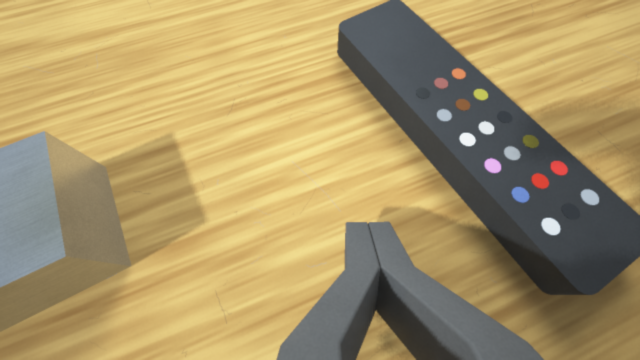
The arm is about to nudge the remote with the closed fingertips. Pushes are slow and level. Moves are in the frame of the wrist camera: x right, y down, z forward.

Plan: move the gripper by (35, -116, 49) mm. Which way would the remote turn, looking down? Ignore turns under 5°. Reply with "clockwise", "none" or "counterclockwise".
clockwise
